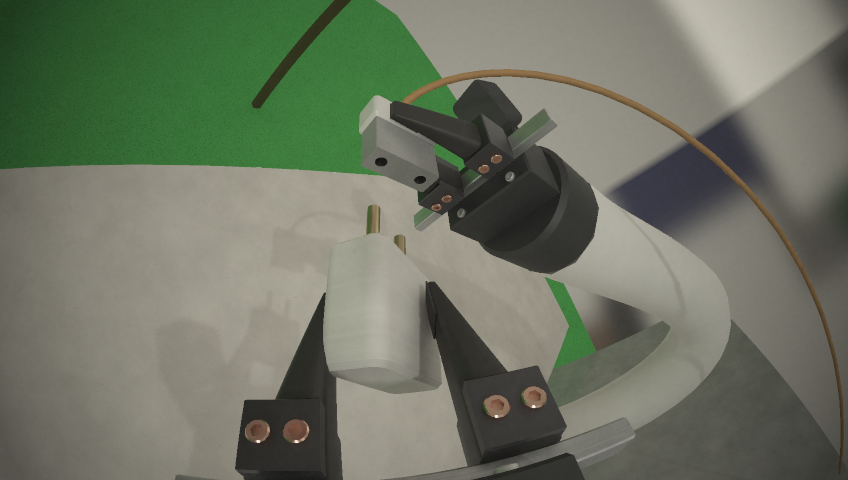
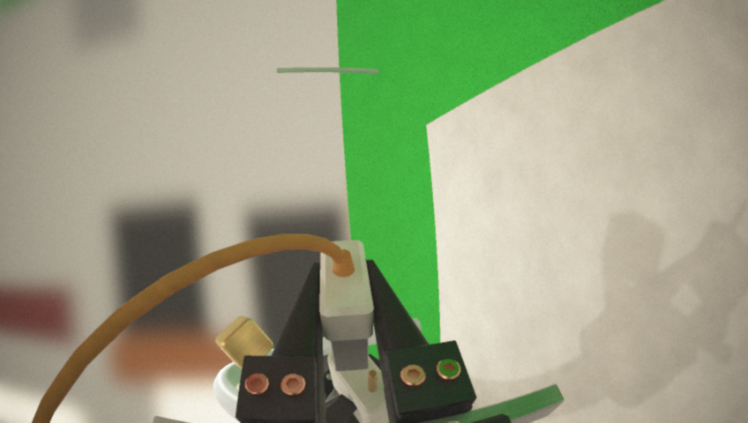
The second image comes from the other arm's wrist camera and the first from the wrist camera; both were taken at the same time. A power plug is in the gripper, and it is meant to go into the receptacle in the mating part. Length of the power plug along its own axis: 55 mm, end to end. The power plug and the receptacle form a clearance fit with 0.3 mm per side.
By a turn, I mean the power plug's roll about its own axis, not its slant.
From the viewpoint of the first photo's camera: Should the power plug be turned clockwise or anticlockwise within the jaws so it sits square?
Clockwise
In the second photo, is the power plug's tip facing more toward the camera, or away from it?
Toward
